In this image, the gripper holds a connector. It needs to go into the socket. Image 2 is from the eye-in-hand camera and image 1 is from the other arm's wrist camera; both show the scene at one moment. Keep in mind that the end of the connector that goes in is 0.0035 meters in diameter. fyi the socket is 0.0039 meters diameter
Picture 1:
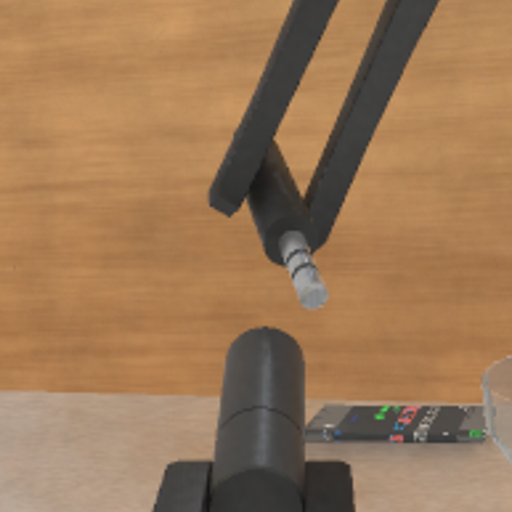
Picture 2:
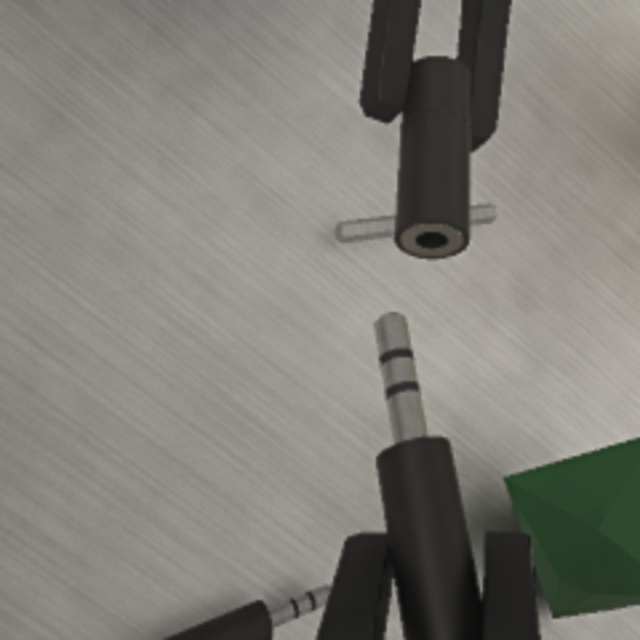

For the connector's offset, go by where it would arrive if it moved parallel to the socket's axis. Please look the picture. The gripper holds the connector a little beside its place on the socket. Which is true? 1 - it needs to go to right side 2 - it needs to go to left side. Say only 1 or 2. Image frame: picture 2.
1
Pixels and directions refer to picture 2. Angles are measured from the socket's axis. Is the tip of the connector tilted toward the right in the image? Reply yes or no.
no
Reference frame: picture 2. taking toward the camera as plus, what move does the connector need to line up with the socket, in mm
-3.9 mm
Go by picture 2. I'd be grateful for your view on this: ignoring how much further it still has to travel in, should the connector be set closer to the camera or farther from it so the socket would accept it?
farther
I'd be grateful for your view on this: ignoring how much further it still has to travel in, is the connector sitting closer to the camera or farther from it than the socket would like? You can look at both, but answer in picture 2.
closer
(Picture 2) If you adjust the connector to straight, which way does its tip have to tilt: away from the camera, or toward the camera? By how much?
Away from the camera, 2 degrees
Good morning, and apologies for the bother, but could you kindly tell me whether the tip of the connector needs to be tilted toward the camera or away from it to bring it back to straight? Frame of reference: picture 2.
Away
